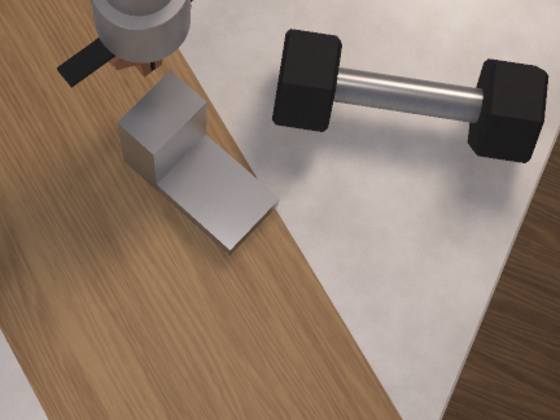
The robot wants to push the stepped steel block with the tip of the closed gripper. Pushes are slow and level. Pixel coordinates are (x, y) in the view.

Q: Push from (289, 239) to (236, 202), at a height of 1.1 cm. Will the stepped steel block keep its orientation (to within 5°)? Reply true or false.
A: true

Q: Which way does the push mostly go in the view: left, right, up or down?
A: left
